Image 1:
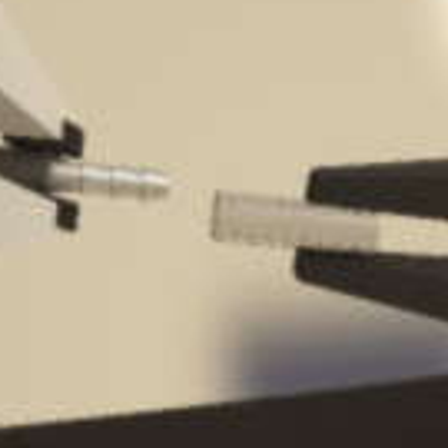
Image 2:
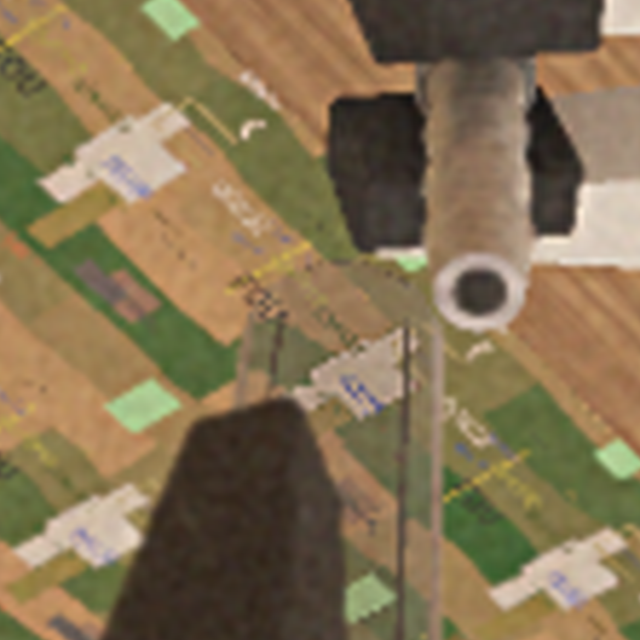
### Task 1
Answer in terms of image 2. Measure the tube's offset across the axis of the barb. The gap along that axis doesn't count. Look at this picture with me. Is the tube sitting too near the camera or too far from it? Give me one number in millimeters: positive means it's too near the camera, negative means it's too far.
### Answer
+4 mm
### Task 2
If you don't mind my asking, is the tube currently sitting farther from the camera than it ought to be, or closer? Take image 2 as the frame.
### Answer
closer
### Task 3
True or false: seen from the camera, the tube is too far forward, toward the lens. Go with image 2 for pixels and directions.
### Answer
True
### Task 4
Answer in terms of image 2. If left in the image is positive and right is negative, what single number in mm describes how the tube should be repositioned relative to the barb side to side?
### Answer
-7 mm
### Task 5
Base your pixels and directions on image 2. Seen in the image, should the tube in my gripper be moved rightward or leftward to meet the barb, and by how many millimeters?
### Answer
Rightward, 7 mm
